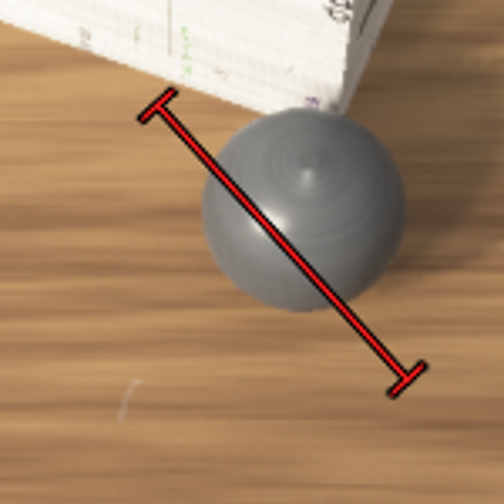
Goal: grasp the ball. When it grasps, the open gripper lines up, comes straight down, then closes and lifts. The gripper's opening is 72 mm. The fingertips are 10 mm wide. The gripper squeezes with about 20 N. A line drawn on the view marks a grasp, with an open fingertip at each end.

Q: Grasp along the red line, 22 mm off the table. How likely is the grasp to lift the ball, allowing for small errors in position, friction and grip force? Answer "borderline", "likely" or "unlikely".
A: likely
